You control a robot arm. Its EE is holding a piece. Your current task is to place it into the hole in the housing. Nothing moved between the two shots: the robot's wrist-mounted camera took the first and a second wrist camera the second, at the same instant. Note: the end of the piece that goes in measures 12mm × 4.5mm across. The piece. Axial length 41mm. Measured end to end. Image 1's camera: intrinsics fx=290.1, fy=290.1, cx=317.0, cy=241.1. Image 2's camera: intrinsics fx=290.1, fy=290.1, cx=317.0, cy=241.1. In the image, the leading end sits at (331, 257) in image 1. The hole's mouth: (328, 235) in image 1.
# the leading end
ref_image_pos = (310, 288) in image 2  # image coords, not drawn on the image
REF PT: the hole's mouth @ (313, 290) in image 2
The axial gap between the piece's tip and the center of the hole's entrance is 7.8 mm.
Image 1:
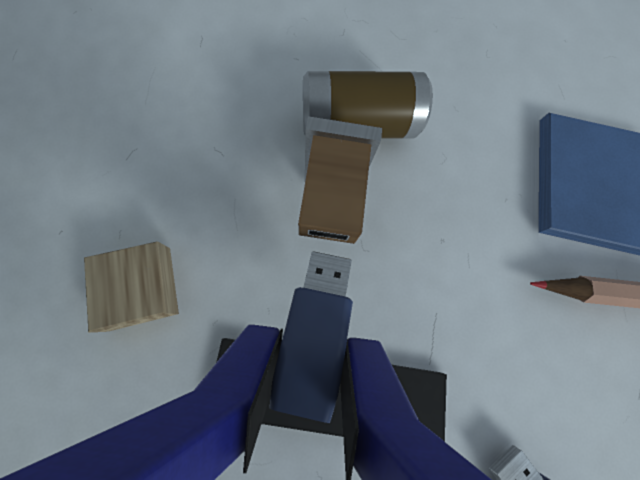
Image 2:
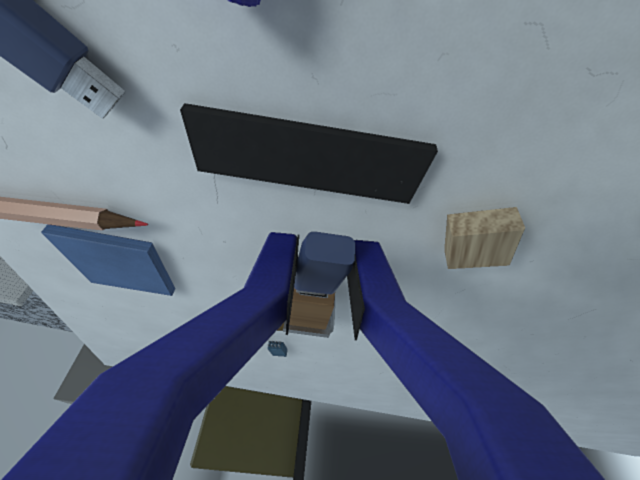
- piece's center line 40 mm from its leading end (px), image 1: (300, 407)
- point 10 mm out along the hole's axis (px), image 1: (323, 265)
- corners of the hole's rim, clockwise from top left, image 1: (309, 229), (348, 235), (346, 239), (308, 234)
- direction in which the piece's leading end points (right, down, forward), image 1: [0.20, -0.89, 0.41]
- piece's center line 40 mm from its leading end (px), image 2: (329, 249)
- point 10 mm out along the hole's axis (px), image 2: (316, 280)
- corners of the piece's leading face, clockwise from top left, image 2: (297, 281), (325, 285), (324, 295), (295, 292)
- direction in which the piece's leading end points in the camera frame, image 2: [-0.16, 0.43, 0.89]
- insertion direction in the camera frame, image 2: [-0.10, 0.58, 0.81]
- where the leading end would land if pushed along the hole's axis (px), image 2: (309, 296)
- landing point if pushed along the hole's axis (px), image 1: (334, 232)
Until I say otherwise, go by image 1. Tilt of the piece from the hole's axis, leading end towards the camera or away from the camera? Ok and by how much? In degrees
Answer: away, 9.2°
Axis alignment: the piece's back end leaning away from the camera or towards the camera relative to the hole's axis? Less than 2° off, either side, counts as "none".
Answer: towards
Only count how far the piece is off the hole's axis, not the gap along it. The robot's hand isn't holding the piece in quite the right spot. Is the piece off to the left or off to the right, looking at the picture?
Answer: It's off to the right.
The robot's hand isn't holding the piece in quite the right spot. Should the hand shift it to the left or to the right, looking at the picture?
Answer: It should shift it to the left.
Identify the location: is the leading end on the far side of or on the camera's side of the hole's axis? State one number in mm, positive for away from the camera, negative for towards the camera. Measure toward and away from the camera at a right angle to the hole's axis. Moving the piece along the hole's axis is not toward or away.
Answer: -3.0
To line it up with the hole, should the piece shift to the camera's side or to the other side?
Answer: the other side
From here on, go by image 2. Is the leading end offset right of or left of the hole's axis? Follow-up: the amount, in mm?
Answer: left, 1.5 mm
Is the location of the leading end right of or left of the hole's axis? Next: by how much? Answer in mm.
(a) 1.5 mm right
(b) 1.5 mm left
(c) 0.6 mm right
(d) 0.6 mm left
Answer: b
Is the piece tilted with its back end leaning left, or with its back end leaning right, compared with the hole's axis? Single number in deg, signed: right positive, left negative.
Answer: 4.9
